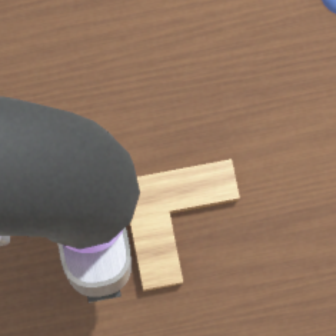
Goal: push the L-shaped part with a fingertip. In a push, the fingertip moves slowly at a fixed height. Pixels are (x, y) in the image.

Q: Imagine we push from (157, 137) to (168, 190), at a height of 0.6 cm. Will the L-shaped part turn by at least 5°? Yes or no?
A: No
